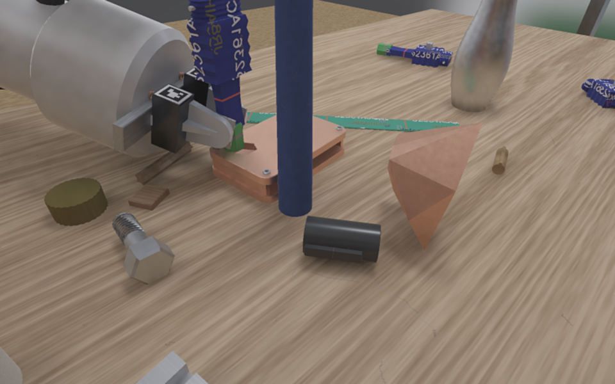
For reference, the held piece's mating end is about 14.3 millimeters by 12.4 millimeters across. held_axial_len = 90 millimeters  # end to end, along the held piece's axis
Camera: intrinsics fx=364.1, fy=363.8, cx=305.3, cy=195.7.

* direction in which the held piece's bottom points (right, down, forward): [-0.01, 0.79, 0.61]

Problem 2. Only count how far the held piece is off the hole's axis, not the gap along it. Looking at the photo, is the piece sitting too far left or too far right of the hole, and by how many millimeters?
Too far left, 7 mm

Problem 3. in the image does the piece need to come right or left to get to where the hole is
right
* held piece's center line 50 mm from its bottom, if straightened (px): (224, 71)
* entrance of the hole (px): (244, 148)
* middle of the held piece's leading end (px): (233, 147)
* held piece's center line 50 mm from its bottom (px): (224, 71)

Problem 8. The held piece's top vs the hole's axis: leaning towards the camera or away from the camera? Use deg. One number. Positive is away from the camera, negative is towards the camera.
0.0
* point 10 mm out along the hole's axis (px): (243, 134)
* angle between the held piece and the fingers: 73.2°
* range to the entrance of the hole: 24.6 cm

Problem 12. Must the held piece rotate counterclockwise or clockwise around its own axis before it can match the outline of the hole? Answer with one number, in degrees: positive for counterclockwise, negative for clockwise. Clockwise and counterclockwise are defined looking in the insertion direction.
-6.2

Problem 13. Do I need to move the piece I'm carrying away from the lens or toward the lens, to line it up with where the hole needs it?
I need to move it toward the lens.

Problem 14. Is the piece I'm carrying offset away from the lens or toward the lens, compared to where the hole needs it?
It's offset away from the lens.
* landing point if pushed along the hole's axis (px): (233, 147)
